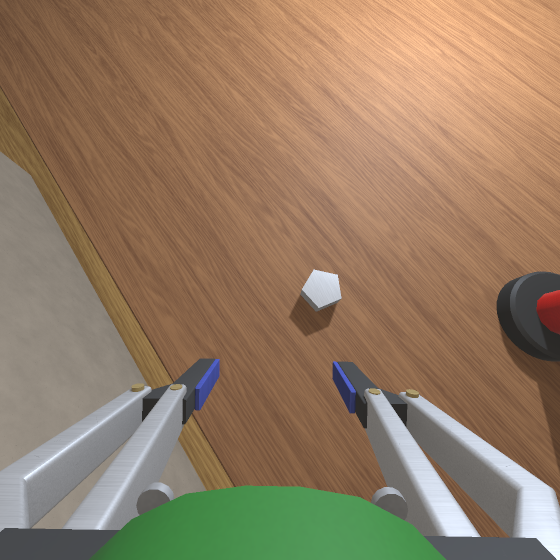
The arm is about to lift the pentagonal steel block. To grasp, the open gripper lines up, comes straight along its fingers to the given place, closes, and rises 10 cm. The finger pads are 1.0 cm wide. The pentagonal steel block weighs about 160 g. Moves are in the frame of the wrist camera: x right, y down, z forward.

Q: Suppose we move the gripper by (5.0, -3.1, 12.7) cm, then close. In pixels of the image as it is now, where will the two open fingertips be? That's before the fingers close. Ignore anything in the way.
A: (295, 297) and (356, 299)

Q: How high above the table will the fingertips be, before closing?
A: 0.8 cm

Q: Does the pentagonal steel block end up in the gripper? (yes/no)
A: yes

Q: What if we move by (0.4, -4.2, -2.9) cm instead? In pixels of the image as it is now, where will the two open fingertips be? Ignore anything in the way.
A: (213, 294) and (353, 298)

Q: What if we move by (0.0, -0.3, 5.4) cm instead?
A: (235, 340) and (318, 342)

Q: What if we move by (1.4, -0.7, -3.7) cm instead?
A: (232, 380) and (381, 383)

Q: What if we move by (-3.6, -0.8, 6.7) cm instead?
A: (194, 330) and (272, 332)
